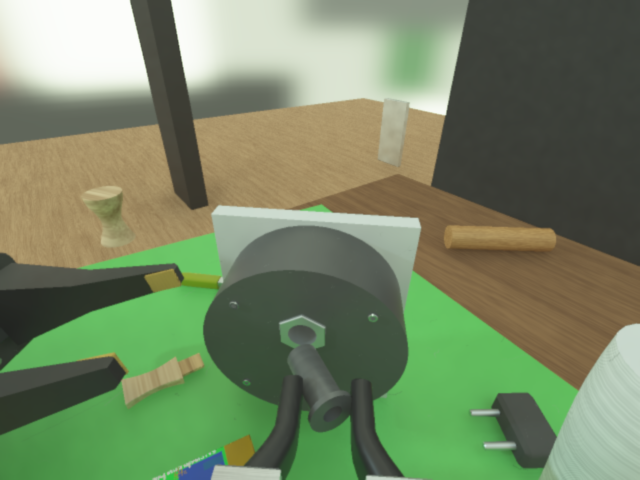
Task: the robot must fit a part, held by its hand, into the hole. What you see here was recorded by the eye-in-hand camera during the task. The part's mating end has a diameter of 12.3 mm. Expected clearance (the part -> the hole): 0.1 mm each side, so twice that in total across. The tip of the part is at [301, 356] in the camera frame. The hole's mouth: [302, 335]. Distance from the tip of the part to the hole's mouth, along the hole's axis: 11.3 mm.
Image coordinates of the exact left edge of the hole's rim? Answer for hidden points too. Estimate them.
[288, 332]

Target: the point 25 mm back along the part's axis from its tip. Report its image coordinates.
[329, 407]

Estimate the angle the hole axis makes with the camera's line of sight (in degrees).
49 deg

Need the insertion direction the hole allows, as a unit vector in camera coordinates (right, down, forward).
[0.11, -0.53, 0.84]

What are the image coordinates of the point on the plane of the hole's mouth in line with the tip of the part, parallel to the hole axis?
[305, 334]

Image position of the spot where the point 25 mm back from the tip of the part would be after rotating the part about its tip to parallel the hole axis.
[290, 416]

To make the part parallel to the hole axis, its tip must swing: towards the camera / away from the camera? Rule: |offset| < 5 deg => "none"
towards

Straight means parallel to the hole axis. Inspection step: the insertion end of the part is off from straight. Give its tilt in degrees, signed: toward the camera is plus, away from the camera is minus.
-10°

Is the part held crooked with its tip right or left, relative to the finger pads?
left

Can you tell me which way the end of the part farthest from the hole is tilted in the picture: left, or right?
Right

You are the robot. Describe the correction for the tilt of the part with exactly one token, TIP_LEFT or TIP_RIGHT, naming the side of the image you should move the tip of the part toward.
TIP_RIGHT
